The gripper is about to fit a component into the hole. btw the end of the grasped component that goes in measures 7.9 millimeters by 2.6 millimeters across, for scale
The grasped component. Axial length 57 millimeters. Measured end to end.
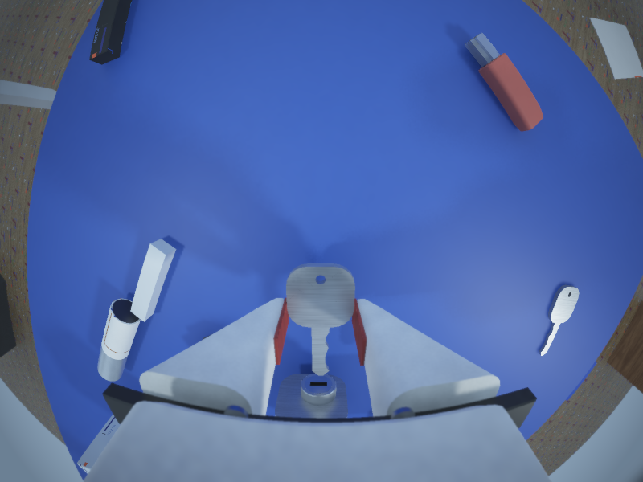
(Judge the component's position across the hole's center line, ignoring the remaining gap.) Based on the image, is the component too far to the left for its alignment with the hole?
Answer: No
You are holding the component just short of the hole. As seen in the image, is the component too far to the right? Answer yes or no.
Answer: Yes
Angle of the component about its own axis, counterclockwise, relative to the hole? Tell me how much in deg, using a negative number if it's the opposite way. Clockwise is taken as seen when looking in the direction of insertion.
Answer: 1
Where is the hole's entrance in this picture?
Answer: [318, 384]
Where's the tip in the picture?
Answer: [320, 373]
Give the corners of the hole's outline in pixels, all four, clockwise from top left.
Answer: [310, 381], [326, 382], [326, 386], [309, 385]
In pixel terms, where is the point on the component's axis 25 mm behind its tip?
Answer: [320, 332]
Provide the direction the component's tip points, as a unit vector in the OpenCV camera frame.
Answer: [0.00, 0.97, 0.24]
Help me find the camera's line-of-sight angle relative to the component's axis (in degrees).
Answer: 48
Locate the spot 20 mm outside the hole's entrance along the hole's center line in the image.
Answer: [318, 353]
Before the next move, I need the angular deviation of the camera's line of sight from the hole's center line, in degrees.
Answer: 46
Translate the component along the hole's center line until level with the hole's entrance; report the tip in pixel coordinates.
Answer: [320, 384]
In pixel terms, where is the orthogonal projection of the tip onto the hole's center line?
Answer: [318, 373]
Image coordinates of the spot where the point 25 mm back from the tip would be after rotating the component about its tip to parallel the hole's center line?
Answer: [321, 332]
